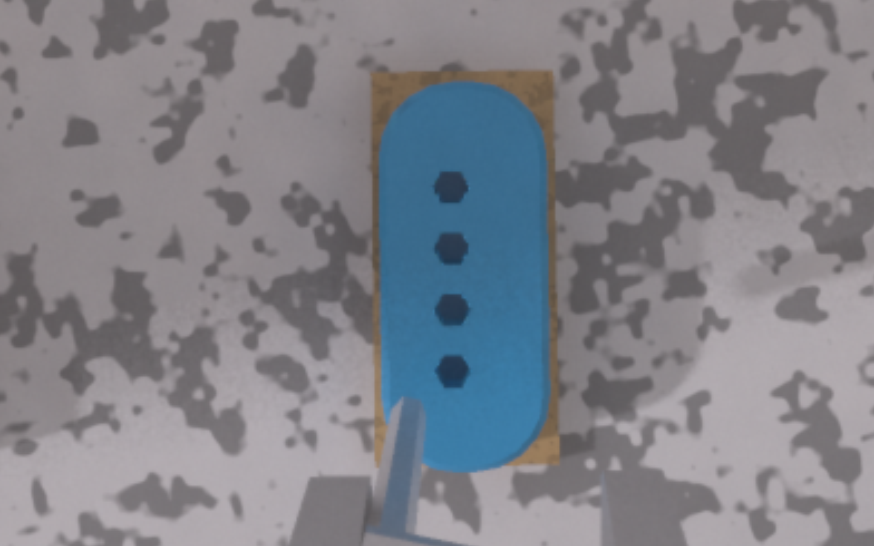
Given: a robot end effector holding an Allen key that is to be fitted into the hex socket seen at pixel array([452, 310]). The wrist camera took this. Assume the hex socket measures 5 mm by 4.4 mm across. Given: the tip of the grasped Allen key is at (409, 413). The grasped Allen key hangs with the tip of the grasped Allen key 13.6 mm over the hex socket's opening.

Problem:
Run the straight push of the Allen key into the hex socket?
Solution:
Not yet. Turn the Allen key 13° anticlockwise, as seen from its back end. Shift the Allen key 5 mm to the right and 11 mm toward the top of the picture. Then guide it straight in.
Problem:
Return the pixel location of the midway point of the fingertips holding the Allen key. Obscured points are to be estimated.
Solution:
(487, 515)
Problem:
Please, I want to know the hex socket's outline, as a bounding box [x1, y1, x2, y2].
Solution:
[435, 294, 469, 326]
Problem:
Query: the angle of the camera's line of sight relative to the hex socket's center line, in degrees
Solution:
8
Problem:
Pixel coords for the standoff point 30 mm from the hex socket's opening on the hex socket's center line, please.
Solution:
(448, 347)
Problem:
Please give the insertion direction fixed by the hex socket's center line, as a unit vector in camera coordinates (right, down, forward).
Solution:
[-0.03, 0.03, 1.00]
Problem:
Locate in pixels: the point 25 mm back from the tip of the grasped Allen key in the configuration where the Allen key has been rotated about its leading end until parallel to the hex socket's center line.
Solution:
(398, 462)
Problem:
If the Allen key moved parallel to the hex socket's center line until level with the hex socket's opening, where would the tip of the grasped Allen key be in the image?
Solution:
(413, 391)
